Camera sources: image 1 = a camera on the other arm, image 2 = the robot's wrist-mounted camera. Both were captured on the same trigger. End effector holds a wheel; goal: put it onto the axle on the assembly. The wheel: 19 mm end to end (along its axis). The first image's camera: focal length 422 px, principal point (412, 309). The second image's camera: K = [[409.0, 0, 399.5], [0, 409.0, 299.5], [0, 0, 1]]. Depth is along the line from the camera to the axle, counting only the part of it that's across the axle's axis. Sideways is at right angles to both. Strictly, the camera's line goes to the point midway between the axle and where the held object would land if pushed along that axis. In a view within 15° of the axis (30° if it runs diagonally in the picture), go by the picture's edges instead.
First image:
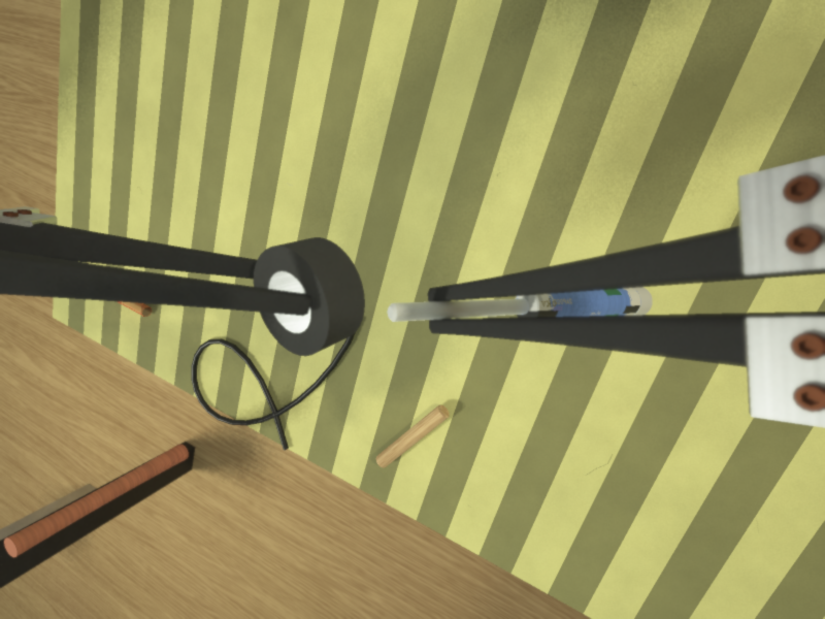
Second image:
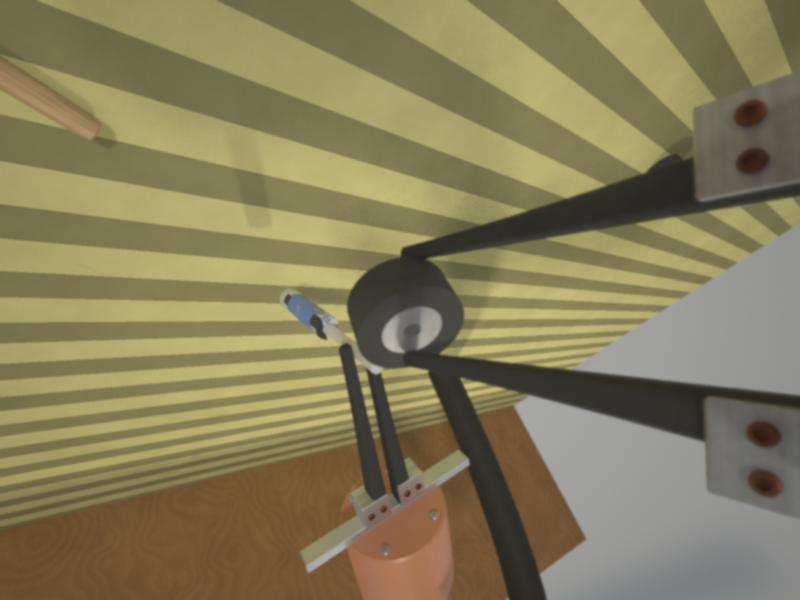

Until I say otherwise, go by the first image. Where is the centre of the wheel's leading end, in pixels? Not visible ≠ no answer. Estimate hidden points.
(327, 289)
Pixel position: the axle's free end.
(389, 312)
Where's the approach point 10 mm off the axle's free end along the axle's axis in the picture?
(362, 313)
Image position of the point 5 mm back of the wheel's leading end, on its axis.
(317, 292)
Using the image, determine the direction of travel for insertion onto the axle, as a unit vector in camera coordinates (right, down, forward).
[0.88, -0.04, 0.47]
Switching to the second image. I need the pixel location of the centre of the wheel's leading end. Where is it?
(397, 298)
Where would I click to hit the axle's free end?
(378, 367)
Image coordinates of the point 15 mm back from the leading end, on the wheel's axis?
(409, 323)
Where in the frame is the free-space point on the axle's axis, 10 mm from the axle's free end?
(389, 376)
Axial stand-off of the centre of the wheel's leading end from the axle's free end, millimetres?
11.6 mm
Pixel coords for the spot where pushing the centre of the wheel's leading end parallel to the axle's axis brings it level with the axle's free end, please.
(383, 292)
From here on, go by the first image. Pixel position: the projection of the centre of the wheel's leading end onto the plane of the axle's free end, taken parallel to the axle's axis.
(354, 288)
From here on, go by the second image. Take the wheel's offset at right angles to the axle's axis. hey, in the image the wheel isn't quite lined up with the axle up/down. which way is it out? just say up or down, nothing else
up
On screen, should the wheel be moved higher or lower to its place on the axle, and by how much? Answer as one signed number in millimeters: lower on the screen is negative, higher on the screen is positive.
-29.1 mm
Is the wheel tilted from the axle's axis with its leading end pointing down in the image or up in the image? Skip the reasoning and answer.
Up
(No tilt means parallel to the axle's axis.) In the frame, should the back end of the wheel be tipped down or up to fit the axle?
up
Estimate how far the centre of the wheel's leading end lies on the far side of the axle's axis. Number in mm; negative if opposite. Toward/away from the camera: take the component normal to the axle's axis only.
-18.6
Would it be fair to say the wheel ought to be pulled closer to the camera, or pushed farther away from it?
pushed
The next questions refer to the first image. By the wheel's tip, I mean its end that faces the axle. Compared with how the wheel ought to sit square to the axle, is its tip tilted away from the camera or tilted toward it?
Away from the camera
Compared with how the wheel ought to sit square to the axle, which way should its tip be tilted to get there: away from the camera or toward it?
Toward it
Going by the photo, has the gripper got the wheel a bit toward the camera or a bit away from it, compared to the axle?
A bit away from the camera, 33.3 mm.
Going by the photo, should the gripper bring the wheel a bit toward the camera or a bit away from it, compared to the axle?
A bit toward the camera, 33.3 mm.
